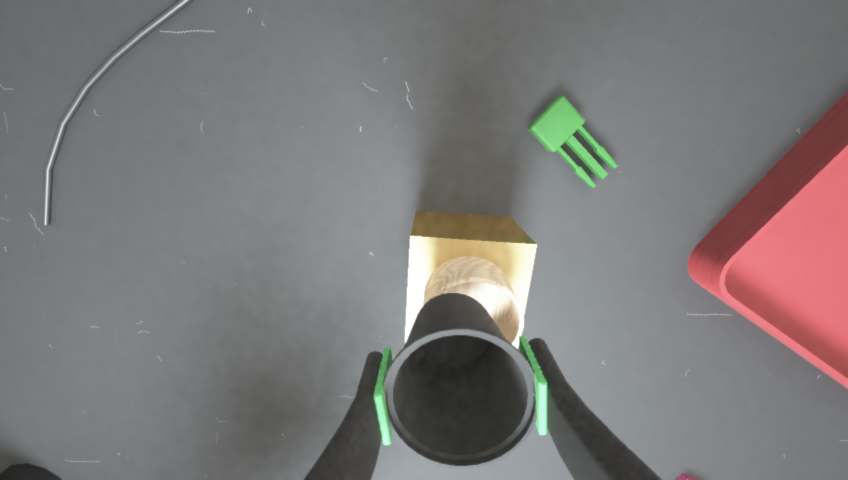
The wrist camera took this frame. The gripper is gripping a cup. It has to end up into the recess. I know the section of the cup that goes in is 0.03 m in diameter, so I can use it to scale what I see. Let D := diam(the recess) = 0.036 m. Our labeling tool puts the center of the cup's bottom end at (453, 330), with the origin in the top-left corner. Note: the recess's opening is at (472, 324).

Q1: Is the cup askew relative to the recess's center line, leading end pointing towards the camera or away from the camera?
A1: Away
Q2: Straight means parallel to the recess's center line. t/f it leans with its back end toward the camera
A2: true
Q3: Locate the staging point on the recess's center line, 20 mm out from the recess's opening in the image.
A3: (480, 358)
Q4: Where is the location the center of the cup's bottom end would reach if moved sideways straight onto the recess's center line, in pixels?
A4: (473, 328)
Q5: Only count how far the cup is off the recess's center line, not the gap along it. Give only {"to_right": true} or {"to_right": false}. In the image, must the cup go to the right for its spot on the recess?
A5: {"to_right": true}
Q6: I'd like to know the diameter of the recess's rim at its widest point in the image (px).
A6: 94 px
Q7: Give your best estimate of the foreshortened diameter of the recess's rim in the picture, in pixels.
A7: 80 px
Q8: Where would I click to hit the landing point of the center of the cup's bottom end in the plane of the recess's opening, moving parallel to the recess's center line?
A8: (452, 326)
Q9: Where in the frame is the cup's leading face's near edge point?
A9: (446, 293)
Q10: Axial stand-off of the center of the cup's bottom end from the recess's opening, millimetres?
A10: 2.7 mm
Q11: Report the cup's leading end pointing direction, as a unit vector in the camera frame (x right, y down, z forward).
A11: [0.04, -0.19, 0.98]
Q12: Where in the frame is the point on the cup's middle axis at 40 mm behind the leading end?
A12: (460, 402)
